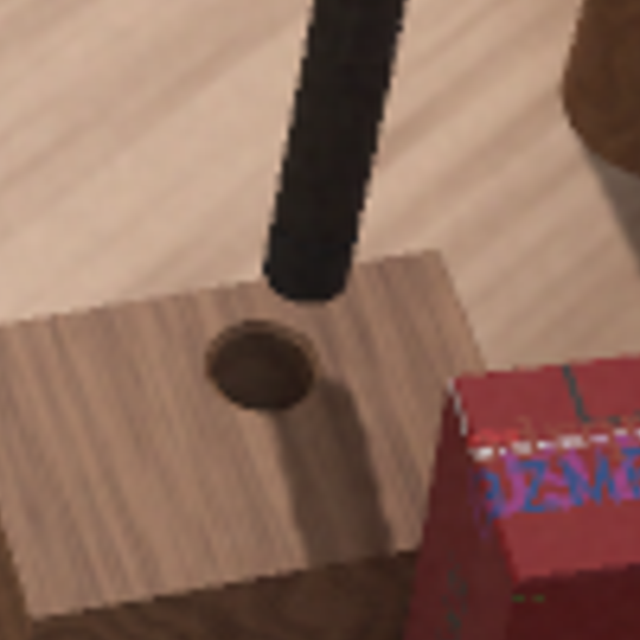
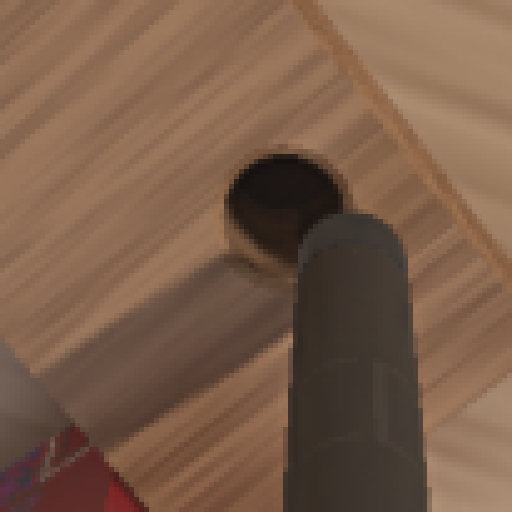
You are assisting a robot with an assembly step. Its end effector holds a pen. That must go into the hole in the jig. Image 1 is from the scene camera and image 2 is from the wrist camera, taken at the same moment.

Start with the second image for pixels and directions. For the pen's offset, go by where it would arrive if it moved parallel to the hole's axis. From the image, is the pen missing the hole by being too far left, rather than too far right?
No
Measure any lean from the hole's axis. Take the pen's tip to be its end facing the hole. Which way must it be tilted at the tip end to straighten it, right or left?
left
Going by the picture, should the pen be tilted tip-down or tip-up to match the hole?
tip-down
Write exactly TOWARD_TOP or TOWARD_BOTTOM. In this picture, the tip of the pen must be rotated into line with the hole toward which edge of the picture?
TOWARD_BOTTOM
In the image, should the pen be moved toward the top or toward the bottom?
Top
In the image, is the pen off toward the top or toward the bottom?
Bottom
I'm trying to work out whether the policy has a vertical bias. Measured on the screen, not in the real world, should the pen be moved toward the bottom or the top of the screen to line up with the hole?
Top
